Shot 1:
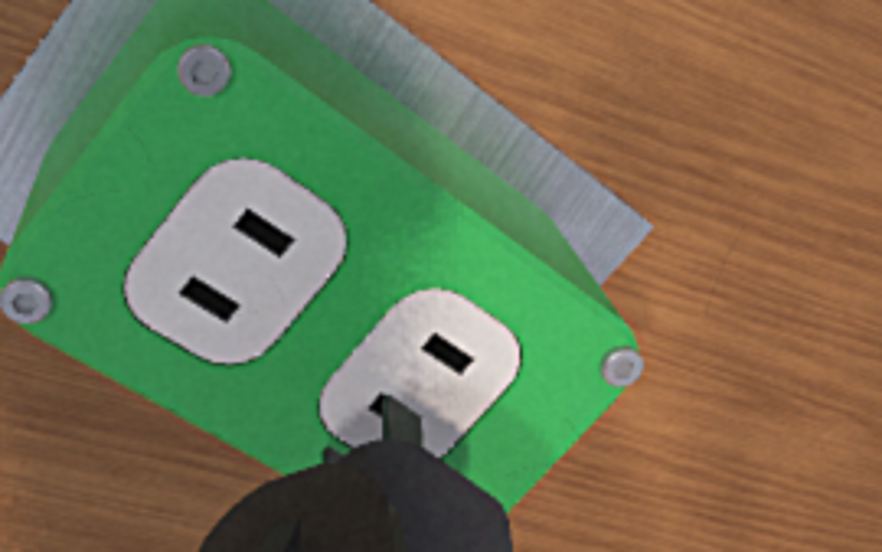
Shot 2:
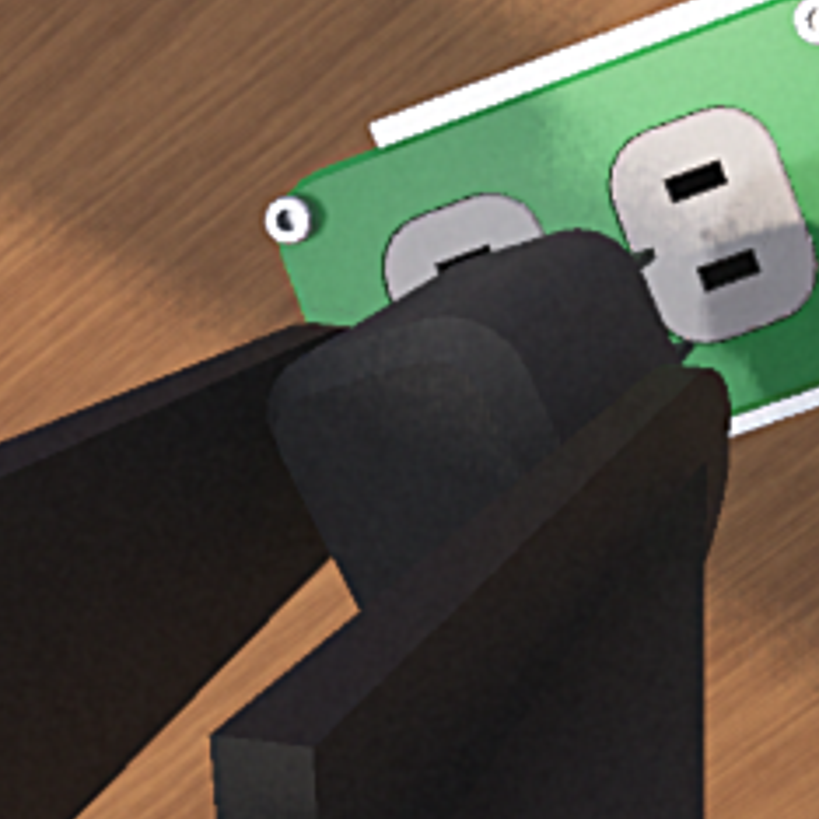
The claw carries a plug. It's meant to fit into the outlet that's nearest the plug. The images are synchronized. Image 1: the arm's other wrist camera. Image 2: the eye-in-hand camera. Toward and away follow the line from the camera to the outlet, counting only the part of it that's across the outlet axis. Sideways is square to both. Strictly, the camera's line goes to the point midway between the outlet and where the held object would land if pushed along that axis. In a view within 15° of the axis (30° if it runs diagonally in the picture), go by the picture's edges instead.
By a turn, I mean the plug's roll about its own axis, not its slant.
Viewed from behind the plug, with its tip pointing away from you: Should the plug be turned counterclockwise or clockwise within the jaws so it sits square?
clockwise
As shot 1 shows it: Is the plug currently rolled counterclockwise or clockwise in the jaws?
counterclockwise
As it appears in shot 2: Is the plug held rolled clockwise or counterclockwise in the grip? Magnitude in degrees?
24° counterclockwise
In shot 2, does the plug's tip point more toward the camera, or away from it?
away
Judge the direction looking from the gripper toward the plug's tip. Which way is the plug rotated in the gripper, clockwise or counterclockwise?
counterclockwise
